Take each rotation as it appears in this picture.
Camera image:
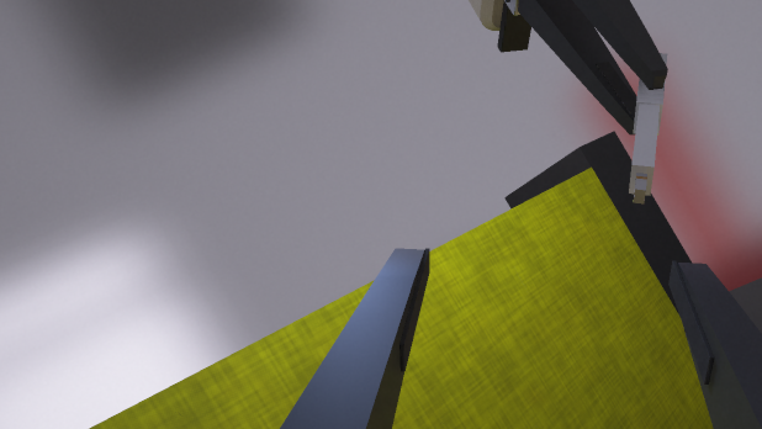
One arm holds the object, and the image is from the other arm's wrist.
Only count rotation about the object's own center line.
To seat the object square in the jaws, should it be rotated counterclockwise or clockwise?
clockwise

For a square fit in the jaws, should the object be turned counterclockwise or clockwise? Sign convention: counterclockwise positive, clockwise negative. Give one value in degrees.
-10
